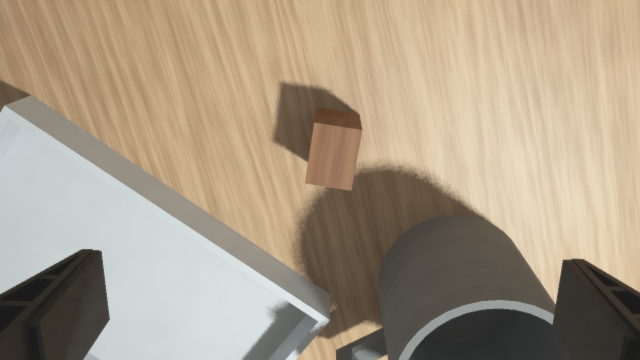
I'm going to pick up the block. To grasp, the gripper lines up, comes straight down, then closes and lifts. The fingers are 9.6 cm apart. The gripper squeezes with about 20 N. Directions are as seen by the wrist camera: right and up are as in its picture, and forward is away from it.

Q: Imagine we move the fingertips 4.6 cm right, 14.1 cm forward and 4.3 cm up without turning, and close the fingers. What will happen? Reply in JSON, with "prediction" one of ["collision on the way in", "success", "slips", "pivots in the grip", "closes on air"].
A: {"prediction": "collision on the way in"}

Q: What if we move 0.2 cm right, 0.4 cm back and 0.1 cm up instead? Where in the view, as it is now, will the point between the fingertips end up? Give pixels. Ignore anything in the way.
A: (340, 288)

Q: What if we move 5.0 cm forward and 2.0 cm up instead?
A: (327, 192)

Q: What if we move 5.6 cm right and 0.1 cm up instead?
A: (590, 283)

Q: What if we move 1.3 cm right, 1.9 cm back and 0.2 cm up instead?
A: (402, 297)
